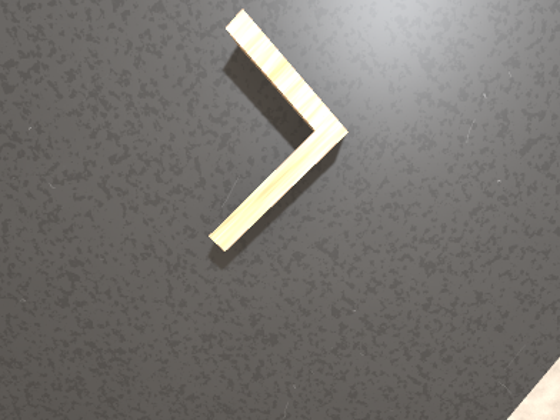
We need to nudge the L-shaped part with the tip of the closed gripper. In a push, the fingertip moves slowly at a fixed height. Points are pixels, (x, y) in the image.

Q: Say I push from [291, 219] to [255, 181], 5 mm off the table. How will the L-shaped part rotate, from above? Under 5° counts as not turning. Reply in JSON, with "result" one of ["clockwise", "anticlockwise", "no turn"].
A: {"result": "clockwise"}
